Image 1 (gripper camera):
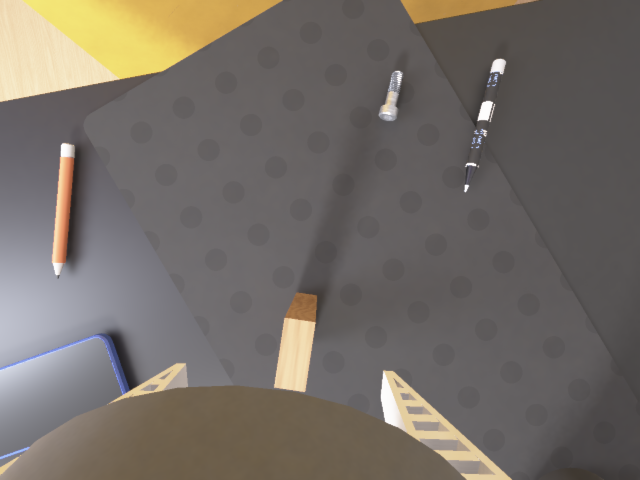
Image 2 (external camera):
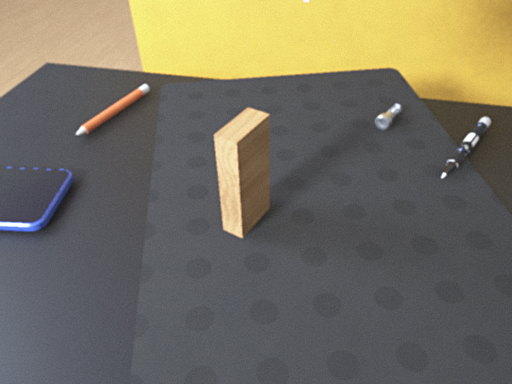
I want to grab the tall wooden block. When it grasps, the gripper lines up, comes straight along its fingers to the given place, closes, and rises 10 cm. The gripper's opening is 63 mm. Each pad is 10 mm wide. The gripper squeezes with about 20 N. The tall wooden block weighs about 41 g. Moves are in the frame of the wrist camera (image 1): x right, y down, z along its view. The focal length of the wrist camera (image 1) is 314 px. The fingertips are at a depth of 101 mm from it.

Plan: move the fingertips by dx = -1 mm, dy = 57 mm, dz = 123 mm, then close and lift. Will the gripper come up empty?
Yes.

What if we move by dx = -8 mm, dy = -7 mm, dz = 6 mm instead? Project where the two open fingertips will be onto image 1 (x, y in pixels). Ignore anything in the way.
(170, 348) and (354, 355)

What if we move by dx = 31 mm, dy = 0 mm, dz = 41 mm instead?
(294, 337) and (433, 342)
